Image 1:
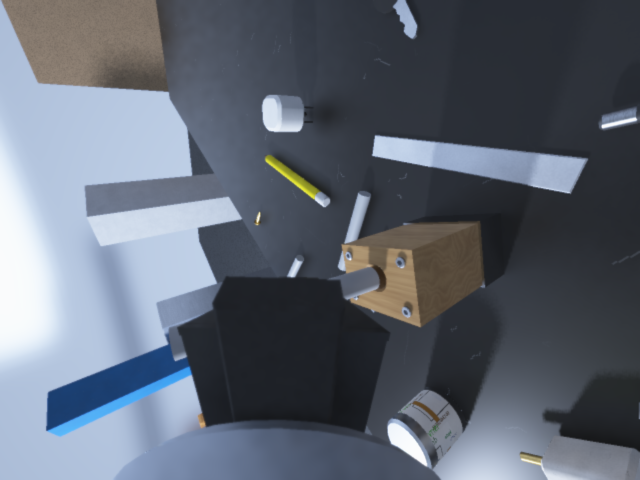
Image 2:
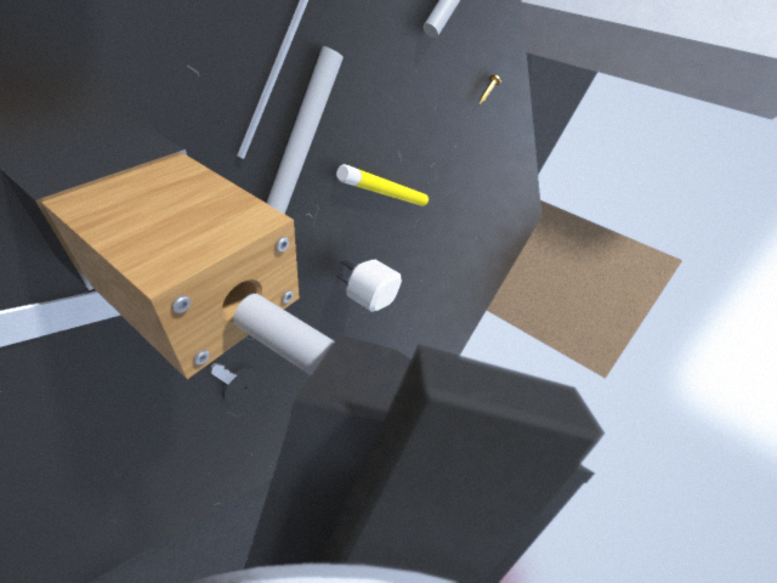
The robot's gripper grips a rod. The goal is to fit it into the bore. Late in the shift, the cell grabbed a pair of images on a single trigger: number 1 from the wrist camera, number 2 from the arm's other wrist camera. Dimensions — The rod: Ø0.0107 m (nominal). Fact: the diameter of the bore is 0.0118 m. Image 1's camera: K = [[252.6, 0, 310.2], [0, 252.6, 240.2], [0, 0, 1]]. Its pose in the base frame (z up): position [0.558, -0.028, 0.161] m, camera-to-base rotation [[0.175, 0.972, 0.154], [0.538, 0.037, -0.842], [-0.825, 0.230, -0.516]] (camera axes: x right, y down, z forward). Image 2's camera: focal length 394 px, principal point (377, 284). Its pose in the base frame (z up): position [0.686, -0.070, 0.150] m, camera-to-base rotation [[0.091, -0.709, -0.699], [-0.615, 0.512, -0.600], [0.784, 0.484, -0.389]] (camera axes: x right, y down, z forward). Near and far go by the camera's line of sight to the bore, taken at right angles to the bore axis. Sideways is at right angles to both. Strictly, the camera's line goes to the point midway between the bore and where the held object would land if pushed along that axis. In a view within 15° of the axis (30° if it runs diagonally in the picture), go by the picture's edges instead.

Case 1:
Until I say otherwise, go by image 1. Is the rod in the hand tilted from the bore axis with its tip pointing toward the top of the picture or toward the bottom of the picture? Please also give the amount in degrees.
down, 4°
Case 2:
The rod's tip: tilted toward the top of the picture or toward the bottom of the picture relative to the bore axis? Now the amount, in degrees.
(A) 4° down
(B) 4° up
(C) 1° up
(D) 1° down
A
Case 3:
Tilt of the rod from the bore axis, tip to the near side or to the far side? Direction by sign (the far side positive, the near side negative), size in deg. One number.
-4
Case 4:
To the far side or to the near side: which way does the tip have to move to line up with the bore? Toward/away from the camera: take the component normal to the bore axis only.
far side
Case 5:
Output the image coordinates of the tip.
(371, 278)
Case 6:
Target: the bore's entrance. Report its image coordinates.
(375, 277)
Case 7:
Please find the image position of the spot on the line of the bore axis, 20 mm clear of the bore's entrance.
(343, 291)
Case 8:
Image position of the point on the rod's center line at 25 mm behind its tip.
(325, 293)
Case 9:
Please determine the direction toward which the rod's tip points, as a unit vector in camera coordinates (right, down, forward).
[0.88, -0.19, 0.43]
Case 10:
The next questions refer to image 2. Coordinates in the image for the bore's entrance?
(242, 300)
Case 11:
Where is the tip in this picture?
(247, 310)
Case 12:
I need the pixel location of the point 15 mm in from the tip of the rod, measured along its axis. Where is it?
(288, 336)
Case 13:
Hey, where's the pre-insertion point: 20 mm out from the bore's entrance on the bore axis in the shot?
(291, 338)
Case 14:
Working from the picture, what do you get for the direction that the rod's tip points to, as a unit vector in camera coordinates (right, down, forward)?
[-0.84, -0.45, 0.30]
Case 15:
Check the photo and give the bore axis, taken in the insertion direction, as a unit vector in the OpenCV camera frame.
[-0.78, -0.48, 0.39]
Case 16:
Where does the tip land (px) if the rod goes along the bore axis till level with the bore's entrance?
(240, 304)
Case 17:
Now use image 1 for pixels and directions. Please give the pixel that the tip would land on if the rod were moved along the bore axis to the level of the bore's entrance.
(376, 276)
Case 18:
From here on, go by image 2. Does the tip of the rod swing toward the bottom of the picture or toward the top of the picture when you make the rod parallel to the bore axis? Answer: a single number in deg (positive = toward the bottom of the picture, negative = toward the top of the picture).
-4
